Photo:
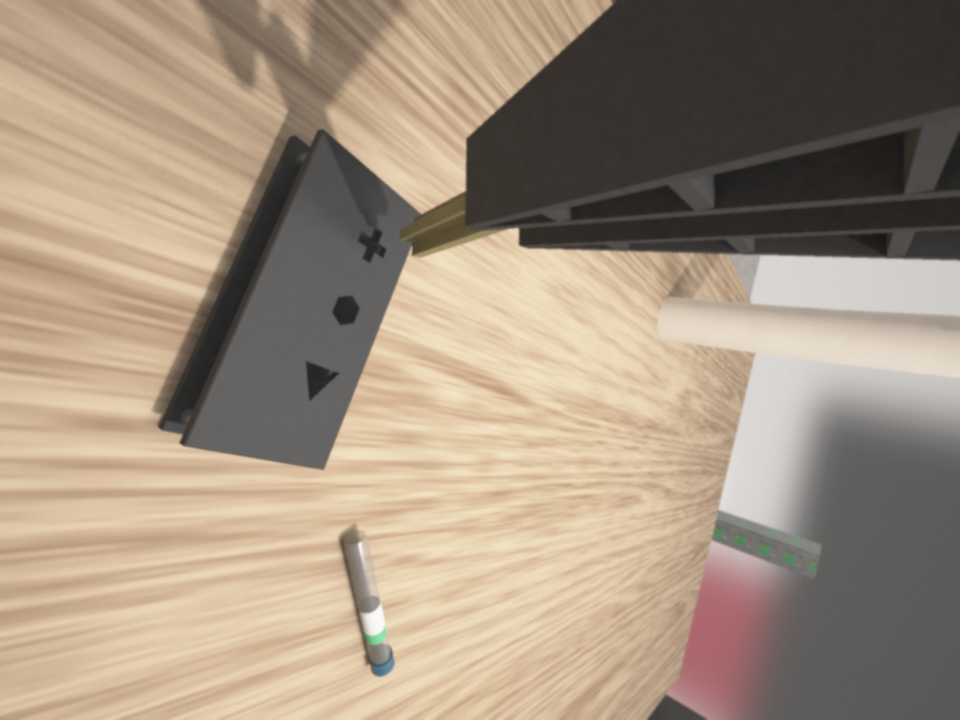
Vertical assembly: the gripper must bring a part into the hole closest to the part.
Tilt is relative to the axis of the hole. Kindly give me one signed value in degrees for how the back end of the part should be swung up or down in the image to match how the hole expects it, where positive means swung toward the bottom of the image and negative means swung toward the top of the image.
+9°
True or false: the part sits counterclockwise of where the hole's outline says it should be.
True.
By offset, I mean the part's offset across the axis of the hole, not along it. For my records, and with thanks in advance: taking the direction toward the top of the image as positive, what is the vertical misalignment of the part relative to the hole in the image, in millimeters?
+2.7 mm
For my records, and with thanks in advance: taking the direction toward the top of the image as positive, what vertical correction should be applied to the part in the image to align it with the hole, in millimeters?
-2.7 mm
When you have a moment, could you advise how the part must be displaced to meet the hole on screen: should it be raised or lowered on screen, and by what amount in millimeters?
Lowered, 2.7 mm
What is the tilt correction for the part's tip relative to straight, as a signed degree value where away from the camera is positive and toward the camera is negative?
-20°
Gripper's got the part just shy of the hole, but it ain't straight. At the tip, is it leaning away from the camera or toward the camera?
Away
